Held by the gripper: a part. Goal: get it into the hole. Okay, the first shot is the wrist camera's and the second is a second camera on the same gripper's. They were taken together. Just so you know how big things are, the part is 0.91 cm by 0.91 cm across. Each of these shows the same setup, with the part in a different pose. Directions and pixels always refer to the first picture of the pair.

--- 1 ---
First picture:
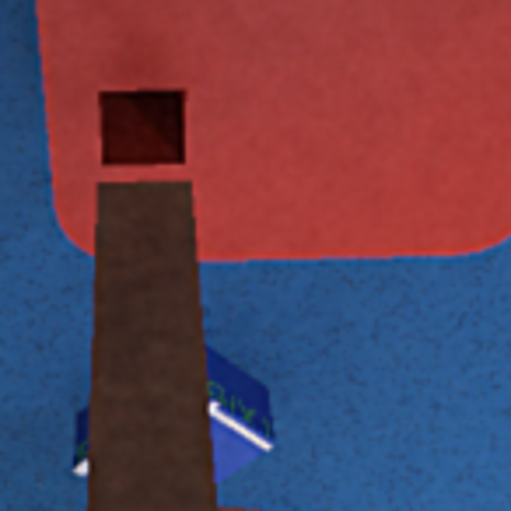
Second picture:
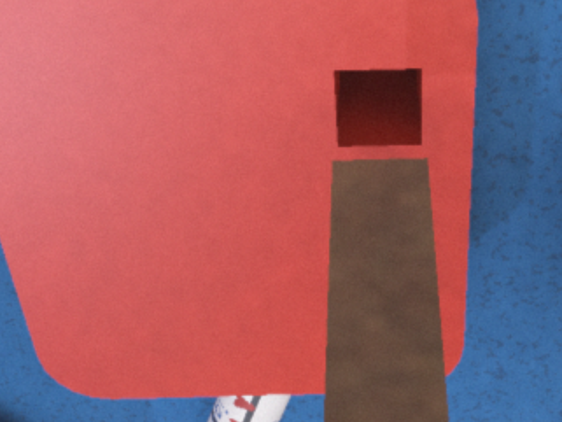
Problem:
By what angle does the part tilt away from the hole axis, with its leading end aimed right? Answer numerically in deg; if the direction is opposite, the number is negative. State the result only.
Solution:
0
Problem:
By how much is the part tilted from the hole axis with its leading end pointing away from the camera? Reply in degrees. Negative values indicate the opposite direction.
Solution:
0
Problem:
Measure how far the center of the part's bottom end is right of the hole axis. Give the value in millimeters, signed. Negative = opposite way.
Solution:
0.0

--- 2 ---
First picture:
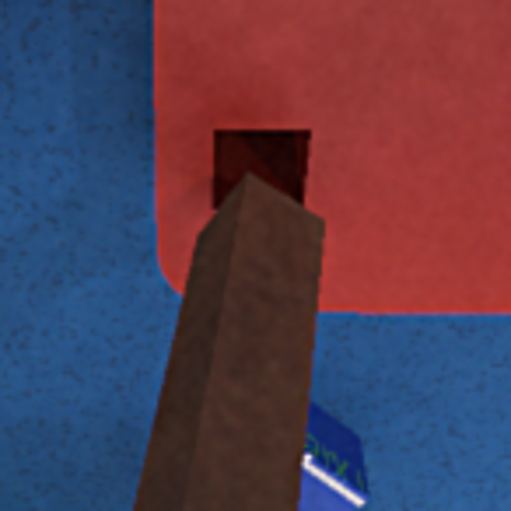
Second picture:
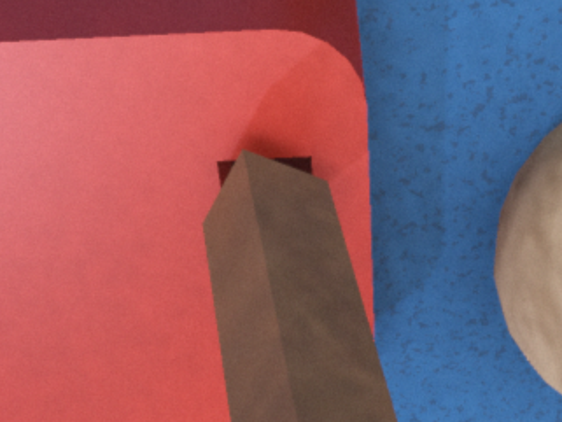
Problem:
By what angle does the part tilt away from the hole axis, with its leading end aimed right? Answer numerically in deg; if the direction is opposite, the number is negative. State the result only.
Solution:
8
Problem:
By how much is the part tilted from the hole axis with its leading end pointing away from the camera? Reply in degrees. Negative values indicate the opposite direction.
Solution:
1
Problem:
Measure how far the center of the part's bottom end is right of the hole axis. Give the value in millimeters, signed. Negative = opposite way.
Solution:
-0.3

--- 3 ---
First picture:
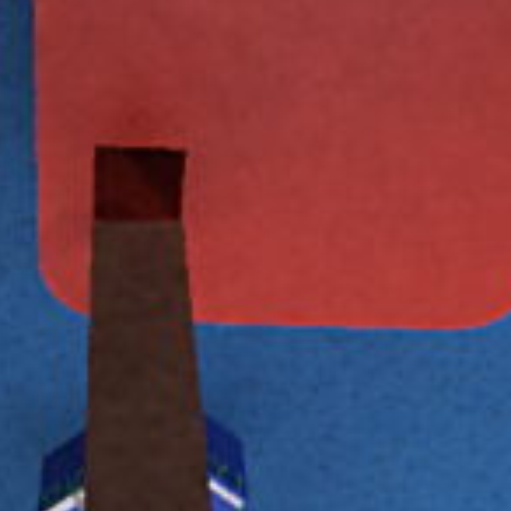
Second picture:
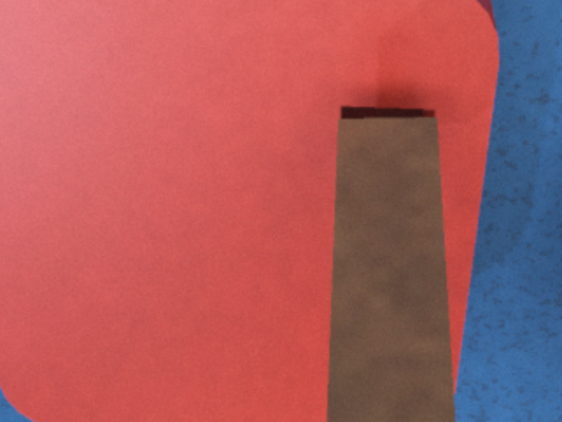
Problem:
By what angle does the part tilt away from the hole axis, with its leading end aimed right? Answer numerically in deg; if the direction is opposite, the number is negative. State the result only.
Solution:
-1
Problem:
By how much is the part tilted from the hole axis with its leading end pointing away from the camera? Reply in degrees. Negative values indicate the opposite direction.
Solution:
5
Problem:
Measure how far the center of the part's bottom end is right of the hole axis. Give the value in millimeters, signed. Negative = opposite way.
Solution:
-0.1
